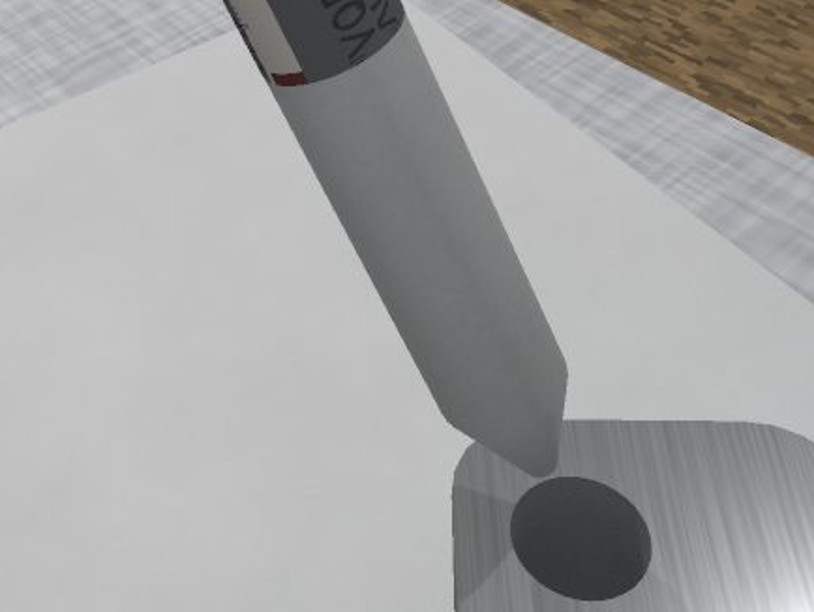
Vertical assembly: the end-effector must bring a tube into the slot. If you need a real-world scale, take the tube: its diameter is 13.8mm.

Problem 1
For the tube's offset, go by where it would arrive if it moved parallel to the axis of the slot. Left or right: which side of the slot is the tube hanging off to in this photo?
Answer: left
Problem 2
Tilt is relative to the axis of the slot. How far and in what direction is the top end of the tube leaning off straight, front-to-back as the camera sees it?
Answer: 4° away from the camera
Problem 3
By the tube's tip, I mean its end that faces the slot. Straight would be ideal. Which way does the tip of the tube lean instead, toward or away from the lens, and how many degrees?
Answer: Toward the lens, 4°
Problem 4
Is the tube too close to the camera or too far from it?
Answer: Too far
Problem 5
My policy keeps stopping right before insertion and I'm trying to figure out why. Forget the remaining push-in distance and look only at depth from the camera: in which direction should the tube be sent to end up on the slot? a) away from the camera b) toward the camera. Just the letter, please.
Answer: b
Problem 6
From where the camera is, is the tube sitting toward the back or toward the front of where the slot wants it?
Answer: back
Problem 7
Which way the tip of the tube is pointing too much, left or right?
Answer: It points too much to the right.
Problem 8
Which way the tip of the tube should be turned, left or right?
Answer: It should be turned to the left.
